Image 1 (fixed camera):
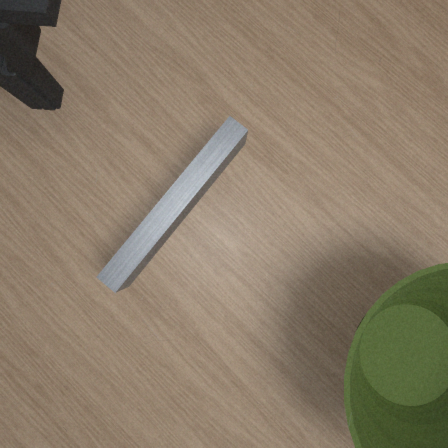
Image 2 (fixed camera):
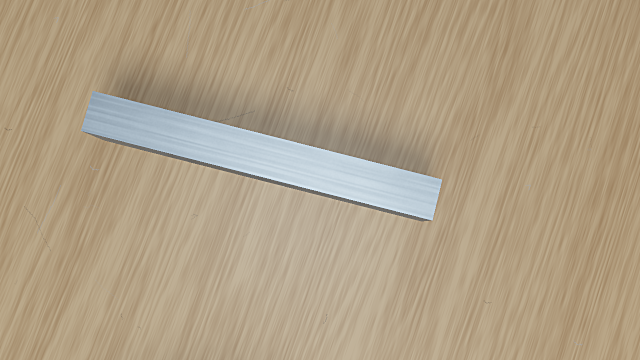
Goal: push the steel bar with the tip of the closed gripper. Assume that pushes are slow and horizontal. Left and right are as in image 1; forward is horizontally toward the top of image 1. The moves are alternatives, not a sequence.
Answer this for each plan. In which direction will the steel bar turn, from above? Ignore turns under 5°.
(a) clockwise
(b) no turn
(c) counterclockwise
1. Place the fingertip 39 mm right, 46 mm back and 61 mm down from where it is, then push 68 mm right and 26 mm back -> c
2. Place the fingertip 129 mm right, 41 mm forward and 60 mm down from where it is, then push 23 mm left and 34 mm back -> b
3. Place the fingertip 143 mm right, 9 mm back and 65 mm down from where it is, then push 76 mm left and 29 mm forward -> c
